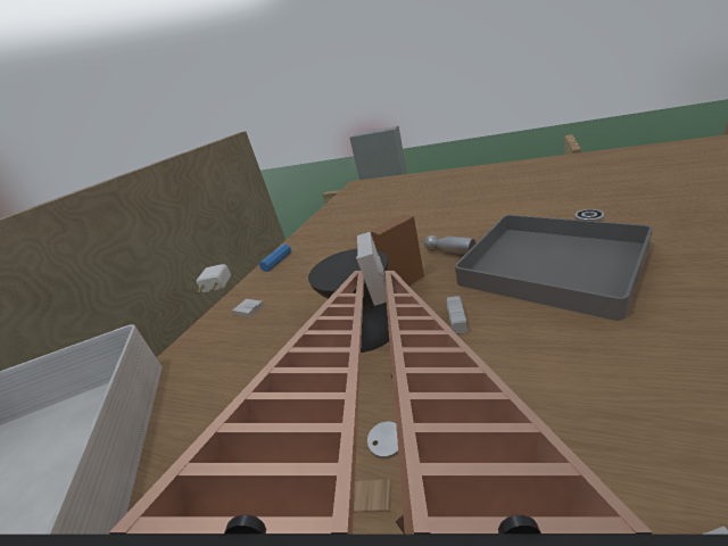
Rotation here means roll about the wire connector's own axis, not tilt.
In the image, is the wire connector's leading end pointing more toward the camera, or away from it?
Away
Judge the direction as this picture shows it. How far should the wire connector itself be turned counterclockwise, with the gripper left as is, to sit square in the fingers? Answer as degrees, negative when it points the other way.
-18
